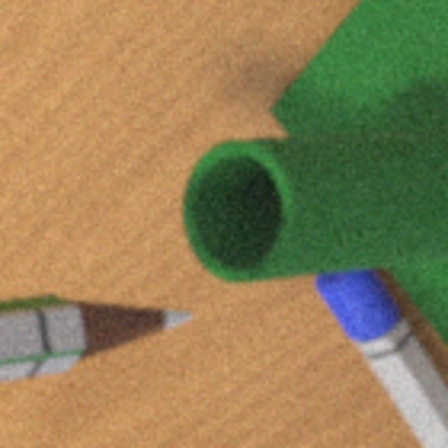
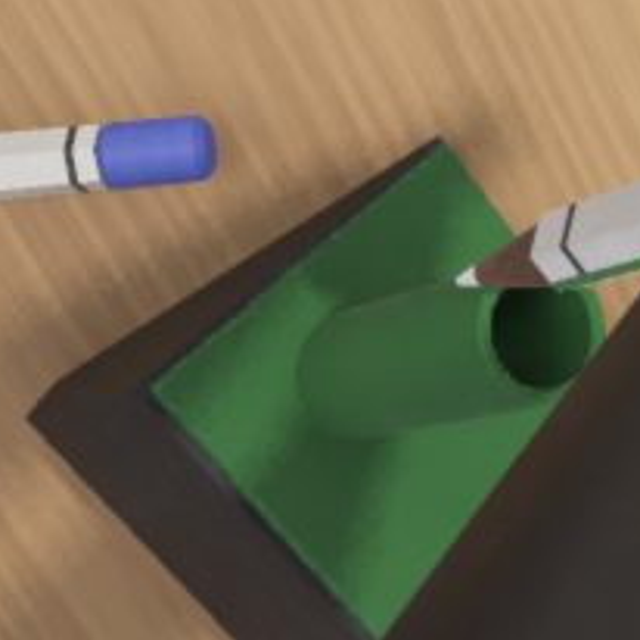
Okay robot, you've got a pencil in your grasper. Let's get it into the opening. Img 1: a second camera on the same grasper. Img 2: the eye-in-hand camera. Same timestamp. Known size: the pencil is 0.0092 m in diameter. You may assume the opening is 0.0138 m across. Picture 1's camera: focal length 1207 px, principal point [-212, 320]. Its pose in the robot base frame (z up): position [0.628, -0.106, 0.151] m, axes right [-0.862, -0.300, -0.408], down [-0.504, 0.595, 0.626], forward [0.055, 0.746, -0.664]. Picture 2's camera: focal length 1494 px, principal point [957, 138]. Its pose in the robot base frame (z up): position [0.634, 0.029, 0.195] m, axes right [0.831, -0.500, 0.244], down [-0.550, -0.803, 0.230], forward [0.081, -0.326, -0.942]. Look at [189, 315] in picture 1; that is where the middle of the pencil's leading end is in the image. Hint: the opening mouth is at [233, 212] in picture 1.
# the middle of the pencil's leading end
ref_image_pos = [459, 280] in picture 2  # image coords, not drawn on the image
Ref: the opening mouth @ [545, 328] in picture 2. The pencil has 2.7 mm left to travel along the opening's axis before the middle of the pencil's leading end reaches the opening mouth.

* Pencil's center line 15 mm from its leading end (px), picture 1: [94, 328]
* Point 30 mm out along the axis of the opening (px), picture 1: [32, 228]
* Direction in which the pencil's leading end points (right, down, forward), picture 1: [0.89, -0.10, 0.44]
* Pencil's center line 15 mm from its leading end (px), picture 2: [539, 257]
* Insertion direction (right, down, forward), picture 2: [-0.75, 0.22, 0.62]
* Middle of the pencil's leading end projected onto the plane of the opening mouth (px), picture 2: [446, 284]
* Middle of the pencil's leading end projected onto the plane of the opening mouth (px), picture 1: [205, 313]
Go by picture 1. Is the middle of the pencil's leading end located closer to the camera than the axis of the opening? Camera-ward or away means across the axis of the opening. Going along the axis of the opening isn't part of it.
No
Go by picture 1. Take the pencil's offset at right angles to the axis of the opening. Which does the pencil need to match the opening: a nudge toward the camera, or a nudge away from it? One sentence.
It needs a nudge toward the camera.
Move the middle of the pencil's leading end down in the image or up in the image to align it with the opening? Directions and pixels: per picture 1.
Up
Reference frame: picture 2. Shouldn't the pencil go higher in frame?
No
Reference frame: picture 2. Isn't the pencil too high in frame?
Yes
